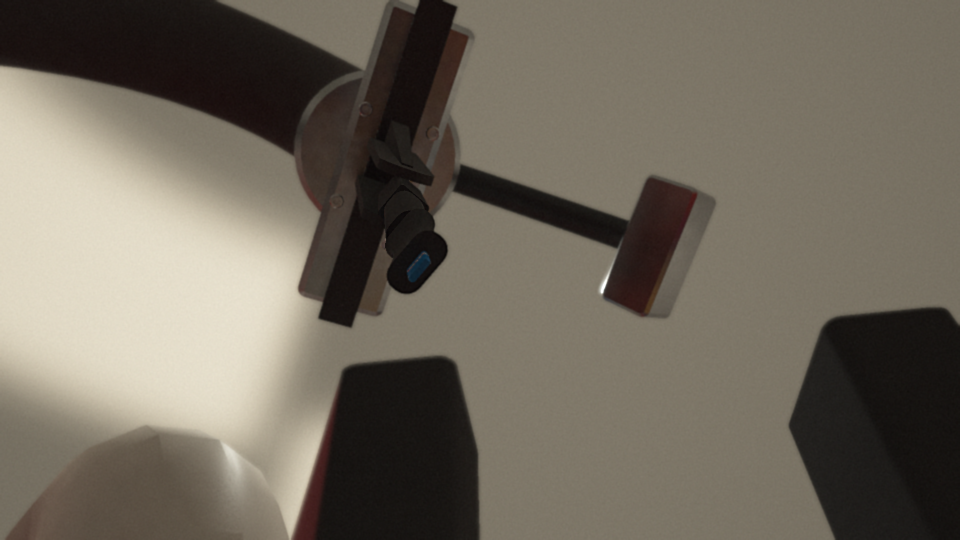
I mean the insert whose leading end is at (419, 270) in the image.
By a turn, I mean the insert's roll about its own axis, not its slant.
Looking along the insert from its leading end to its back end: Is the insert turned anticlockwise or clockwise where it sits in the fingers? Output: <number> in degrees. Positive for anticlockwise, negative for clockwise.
-21.7
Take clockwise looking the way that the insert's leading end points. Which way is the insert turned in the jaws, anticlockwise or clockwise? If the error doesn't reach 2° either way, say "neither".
Anticlockwise
